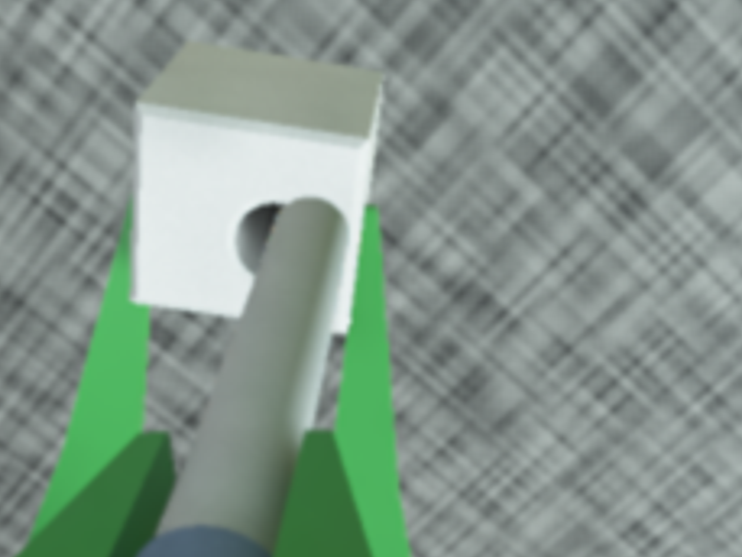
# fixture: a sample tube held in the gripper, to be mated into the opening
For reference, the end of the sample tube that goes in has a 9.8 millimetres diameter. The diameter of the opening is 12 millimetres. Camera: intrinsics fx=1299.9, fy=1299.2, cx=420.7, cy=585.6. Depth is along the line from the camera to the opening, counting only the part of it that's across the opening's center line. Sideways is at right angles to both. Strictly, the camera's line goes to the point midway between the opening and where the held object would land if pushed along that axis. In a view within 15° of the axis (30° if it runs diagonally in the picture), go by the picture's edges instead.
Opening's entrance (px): (275, 245)
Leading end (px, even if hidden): (312, 231)
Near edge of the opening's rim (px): (288, 206)
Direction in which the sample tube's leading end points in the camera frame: [0.02, -0.55, 0.84]
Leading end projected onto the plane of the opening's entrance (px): (323, 193)
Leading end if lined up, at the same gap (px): (260, 287)

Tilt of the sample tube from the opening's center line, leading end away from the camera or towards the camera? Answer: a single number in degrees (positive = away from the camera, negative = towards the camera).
0

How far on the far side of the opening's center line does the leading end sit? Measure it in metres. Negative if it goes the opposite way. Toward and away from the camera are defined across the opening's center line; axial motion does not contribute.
-0.0094

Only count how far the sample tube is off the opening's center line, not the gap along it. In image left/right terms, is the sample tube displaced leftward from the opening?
No

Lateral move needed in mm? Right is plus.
-4.1 mm
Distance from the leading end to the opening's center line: 0.0103 m
